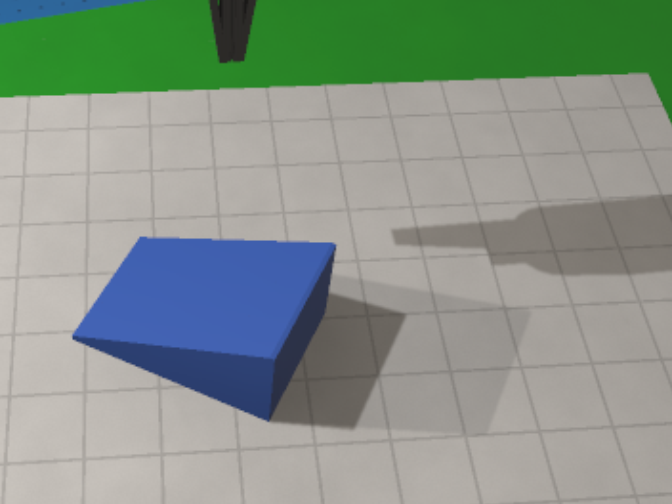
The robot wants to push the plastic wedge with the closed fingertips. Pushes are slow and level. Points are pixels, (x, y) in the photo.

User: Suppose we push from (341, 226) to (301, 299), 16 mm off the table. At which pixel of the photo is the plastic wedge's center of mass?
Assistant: (229, 315)

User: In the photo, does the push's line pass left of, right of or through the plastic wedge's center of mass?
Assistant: Right of it

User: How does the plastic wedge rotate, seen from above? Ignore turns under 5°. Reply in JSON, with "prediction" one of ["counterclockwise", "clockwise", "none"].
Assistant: {"prediction": "clockwise"}
